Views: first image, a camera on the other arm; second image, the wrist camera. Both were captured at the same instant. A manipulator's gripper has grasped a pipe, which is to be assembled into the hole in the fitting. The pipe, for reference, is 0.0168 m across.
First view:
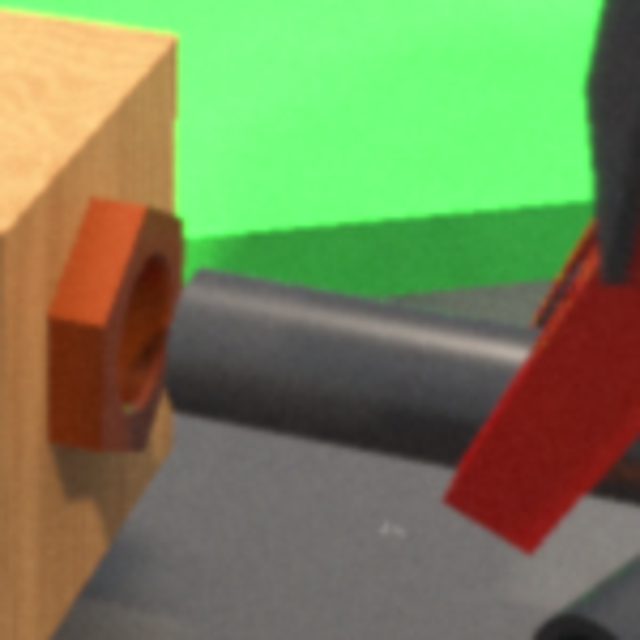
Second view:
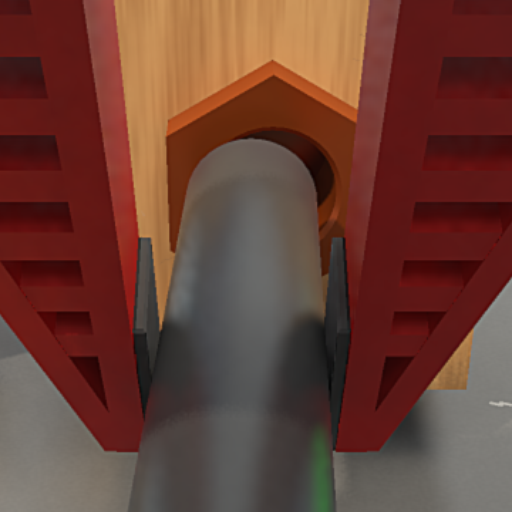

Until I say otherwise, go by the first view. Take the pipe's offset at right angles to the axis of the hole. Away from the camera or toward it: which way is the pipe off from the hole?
toward
